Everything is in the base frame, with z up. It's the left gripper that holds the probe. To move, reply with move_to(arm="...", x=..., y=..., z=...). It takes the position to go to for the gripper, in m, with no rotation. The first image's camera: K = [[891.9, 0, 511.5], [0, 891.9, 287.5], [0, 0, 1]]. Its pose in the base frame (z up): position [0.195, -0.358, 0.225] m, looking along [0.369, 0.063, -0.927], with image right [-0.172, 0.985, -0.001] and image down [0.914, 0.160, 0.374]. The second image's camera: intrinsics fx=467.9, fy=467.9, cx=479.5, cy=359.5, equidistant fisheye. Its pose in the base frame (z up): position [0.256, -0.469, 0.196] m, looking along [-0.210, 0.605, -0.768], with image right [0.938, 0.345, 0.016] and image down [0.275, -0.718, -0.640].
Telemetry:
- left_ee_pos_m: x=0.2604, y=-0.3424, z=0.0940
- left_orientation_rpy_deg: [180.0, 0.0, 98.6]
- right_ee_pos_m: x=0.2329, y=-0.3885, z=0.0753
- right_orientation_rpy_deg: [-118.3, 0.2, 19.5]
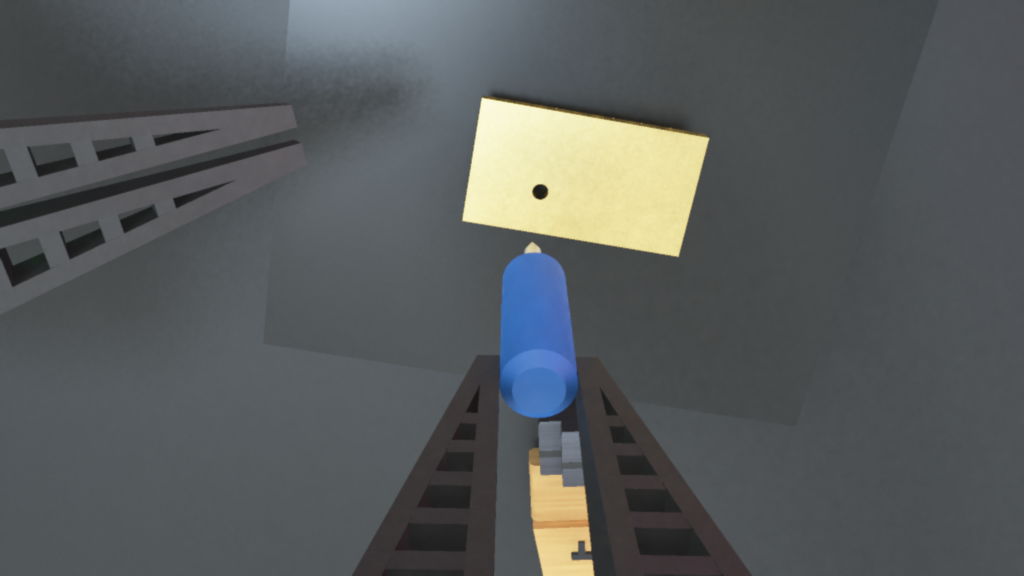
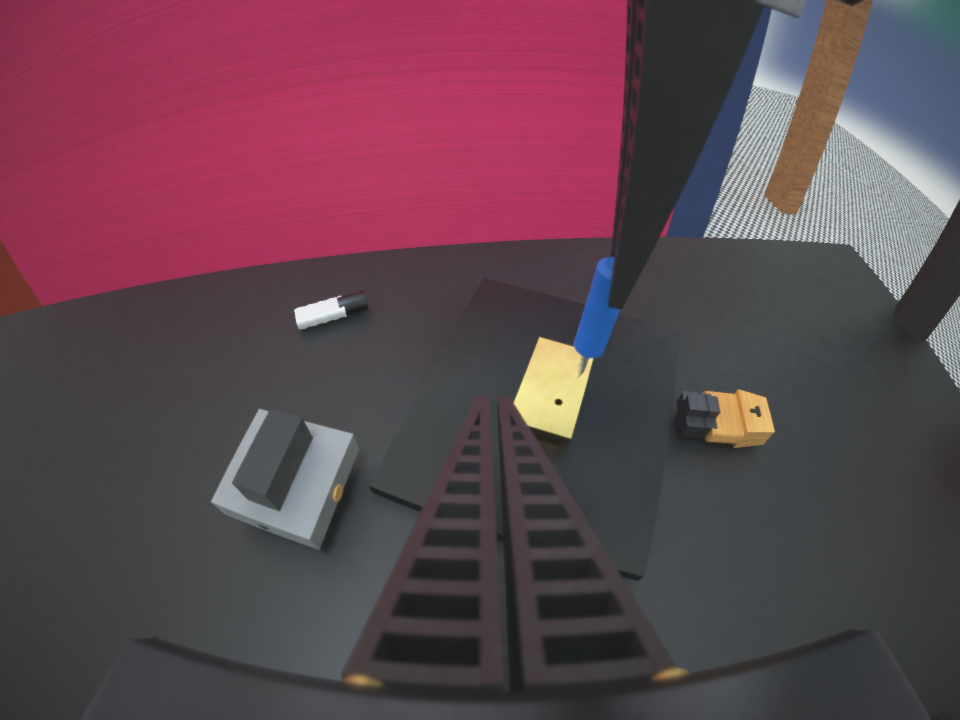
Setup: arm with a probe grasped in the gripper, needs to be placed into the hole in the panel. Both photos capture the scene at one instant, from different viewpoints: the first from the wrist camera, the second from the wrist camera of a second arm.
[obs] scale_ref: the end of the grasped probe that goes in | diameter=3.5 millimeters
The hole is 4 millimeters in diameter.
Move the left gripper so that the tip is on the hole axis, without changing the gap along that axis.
move_to(arm="left", x=0.2551, y=-0.3410, z=0.0940)
